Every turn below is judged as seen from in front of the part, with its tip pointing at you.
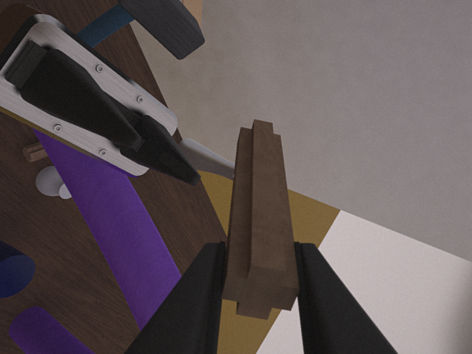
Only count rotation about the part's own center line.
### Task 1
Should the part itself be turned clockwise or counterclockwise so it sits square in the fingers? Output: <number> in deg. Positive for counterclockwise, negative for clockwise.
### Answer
-14

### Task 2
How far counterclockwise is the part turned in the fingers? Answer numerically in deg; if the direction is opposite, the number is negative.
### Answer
+14
